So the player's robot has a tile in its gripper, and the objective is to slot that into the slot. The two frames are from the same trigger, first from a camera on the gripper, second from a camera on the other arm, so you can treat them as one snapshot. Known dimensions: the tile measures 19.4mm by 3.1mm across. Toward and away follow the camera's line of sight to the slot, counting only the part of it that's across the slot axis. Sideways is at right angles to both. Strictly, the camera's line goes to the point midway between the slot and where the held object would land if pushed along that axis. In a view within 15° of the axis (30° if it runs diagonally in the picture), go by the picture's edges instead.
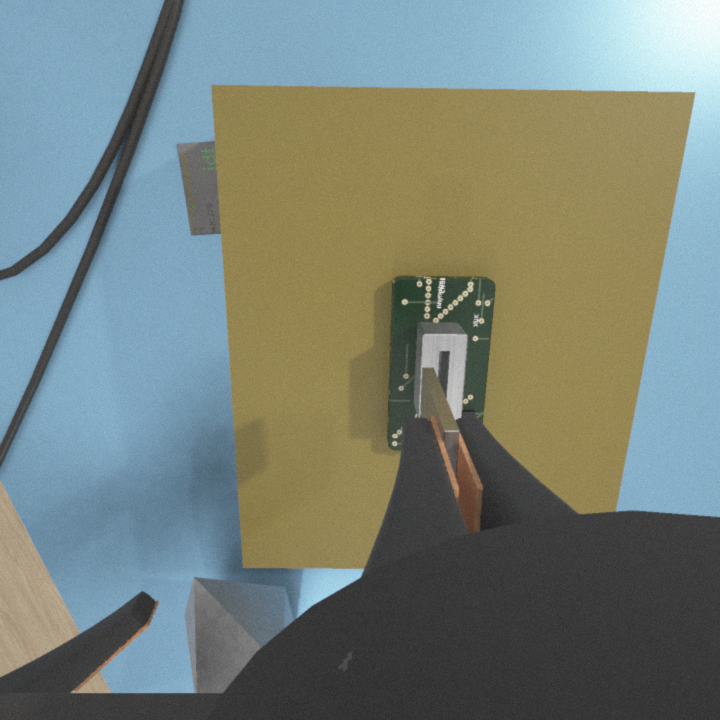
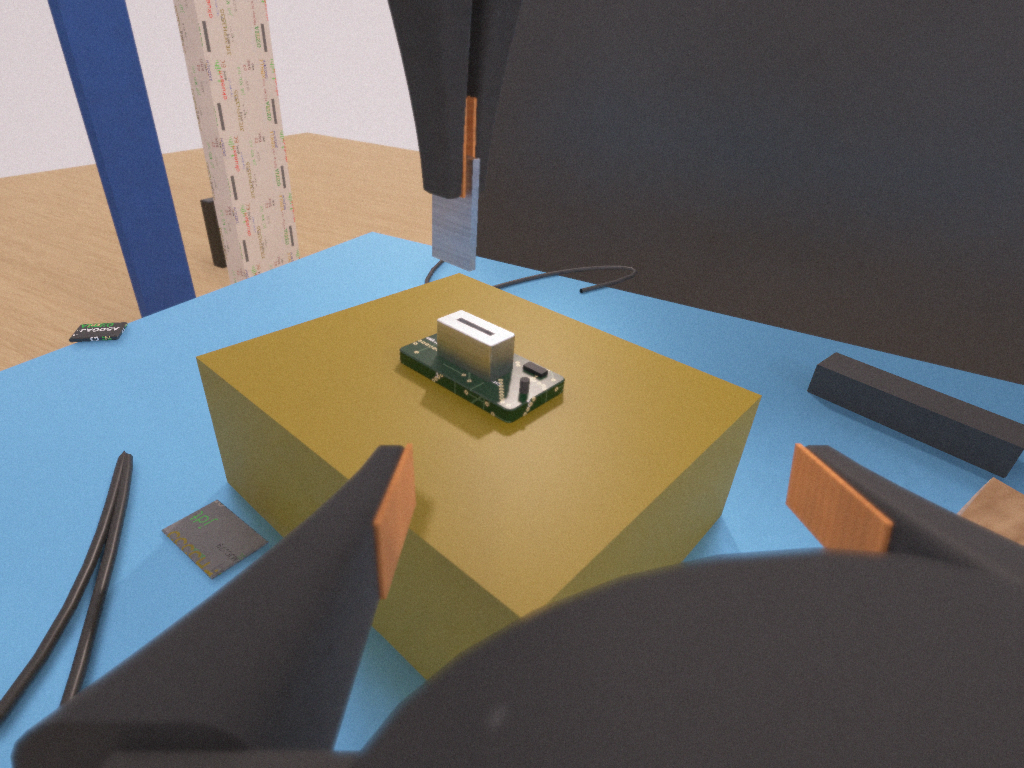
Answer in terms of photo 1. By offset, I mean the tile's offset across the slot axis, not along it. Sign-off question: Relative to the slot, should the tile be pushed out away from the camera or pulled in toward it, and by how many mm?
Out away from the camera, 6.9 mm
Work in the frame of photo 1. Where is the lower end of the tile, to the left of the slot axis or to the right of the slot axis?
left
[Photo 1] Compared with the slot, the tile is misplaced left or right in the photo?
Left
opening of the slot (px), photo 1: [442, 380]
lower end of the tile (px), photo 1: [426, 400]
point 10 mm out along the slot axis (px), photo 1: [447, 391]
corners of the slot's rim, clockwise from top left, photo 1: [439, 351], [450, 351], [446, 408], [435, 408]
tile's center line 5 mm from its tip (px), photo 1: [428, 408]
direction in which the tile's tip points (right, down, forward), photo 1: [0.00, -0.32, 0.95]
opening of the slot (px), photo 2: [475, 326]
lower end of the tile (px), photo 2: [453, 263]
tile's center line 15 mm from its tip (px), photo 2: [454, 222]
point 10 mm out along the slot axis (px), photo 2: [476, 303]
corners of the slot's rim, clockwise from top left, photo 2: [455, 319], [461, 317], [496, 333], [490, 336]
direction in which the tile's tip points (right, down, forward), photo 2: [-0.07, 0.85, 0.53]
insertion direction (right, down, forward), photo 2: [-0.06, 0.85, 0.52]
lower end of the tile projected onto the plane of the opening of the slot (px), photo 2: [452, 330]
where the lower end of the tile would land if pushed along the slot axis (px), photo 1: [416, 369]
